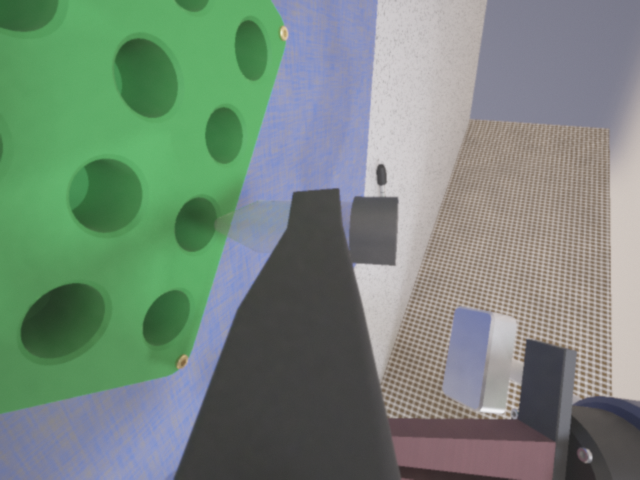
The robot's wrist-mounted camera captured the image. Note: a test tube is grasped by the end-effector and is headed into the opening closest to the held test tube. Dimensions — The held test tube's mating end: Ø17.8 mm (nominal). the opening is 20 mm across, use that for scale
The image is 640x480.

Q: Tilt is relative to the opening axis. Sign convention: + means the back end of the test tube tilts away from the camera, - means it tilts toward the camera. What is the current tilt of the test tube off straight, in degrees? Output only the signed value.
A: +9
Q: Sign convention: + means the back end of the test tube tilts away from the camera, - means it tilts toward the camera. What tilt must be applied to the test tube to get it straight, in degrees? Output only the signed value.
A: -9
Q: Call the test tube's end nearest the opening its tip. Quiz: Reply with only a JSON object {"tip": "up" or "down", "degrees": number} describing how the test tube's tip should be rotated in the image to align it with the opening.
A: {"tip": "up", "degrees": 11}
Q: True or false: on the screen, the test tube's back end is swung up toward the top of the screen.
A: True
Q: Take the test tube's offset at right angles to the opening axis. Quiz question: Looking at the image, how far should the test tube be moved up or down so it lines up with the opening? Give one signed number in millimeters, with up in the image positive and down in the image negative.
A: -2 mm
